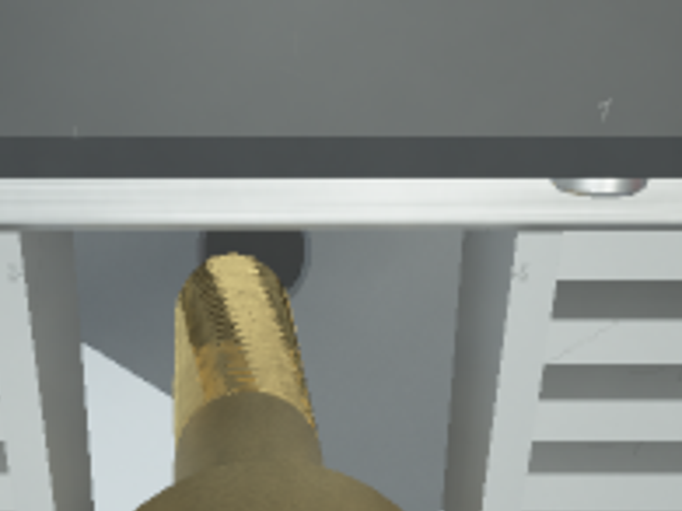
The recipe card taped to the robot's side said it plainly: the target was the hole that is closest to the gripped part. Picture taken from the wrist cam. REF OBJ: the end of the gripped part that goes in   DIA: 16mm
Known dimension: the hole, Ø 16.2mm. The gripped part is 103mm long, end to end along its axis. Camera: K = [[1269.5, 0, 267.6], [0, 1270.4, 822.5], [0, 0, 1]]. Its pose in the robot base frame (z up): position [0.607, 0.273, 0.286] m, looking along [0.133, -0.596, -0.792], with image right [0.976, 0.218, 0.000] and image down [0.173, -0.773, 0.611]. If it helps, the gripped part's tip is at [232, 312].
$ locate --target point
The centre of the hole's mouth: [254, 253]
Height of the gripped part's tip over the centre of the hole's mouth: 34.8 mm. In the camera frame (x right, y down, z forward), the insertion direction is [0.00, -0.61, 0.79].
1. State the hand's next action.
Swing the gripped part's back end 3° left, pivoting on its leading end. Move the gripped part 2.7 mm right and 0.7 mm down in the image. Then slide it straight in.
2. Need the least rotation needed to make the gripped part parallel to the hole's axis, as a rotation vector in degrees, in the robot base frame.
[0, -3, 0]
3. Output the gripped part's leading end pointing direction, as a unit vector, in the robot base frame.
[-0.05, -0.01, -1.00]
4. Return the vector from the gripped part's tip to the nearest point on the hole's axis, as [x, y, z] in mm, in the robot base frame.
[2.8, -0.1, 0.0]
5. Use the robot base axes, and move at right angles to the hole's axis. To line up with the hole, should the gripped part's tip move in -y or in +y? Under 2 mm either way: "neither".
neither
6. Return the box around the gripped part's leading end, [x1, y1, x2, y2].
[180, 257, 284, 365]
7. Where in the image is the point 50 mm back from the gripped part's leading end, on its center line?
[246, 451]
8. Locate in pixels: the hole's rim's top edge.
[254, 197]
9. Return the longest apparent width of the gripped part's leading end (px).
109 px
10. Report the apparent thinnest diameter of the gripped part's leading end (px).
104 px
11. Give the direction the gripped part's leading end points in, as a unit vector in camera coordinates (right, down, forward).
[-0.05, -0.61, 0.79]
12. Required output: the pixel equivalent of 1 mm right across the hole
6.3
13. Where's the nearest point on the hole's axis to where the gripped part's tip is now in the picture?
[252, 317]
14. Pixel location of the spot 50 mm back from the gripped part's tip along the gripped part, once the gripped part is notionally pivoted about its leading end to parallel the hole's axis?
[222, 449]
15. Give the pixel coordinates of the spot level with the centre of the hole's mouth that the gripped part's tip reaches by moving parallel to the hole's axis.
[237, 248]
